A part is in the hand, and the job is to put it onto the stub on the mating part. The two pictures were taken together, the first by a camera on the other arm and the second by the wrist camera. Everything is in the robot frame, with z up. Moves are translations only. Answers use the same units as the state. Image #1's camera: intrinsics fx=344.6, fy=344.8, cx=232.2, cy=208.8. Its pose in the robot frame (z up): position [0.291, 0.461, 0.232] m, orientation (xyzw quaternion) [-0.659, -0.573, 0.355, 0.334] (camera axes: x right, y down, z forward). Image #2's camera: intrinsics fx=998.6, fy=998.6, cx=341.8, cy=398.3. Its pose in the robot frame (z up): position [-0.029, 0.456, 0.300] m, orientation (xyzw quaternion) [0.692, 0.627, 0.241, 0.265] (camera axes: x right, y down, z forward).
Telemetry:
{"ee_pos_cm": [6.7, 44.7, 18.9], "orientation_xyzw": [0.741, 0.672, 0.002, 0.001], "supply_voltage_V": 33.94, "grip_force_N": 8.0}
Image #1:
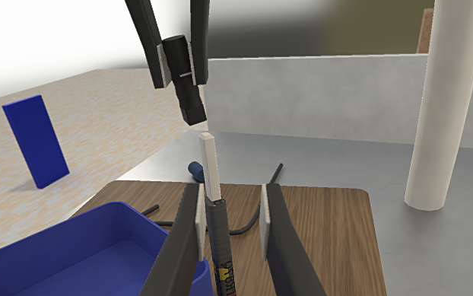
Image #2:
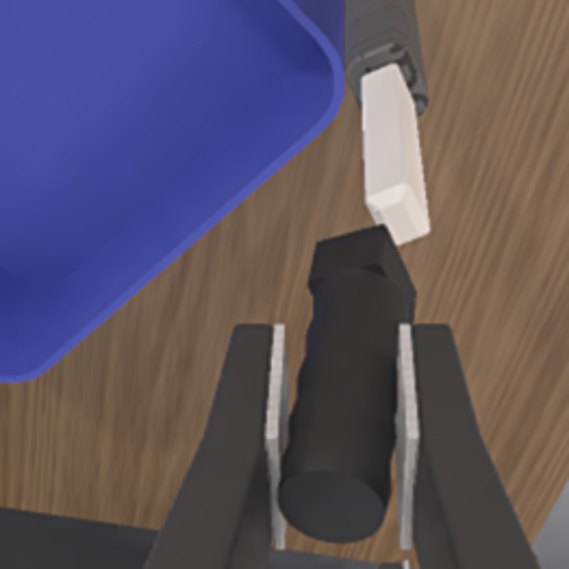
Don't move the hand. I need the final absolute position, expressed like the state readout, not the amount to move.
[6.7, 44.7, 18.9]

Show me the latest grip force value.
8.0 N

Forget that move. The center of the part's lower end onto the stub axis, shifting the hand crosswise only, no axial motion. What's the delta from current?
[-0.2, 0.6, 0.0]
